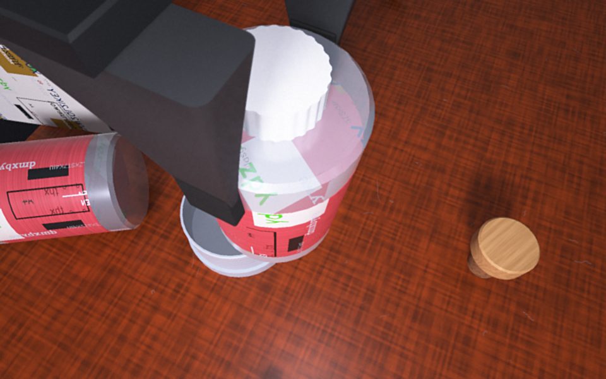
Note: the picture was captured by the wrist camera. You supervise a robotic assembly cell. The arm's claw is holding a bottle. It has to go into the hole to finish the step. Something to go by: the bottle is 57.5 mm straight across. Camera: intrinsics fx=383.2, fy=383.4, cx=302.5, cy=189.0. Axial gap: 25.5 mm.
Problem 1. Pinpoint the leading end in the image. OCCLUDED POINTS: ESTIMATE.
[275, 205]
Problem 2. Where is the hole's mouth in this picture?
[234, 205]
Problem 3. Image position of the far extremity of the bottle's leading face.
[262, 159]
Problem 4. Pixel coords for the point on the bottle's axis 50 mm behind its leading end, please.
[275, 159]
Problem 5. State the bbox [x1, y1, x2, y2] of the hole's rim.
[182, 161, 286, 255]
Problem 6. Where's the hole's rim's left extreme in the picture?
[182, 219]
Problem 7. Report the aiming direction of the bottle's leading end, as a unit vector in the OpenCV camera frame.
[-0.06, 0.38, 0.92]
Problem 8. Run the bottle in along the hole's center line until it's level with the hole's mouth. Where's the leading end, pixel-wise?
[278, 225]
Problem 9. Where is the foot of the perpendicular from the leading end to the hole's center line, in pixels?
[226, 184]
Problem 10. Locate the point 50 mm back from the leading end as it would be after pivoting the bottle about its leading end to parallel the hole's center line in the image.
[267, 149]
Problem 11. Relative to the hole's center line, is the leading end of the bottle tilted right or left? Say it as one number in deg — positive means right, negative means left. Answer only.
-2
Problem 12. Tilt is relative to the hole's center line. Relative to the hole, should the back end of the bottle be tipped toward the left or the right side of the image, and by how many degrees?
Toward the left side, 2 degrees
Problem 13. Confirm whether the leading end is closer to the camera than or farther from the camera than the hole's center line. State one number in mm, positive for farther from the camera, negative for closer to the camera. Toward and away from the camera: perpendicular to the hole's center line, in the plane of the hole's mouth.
-19.0
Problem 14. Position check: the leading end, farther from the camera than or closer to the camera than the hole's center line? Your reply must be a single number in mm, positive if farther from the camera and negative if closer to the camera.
-19.0
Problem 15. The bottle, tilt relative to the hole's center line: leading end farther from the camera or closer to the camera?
Farther
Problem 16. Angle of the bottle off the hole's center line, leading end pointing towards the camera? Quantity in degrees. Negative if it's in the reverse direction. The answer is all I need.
-6
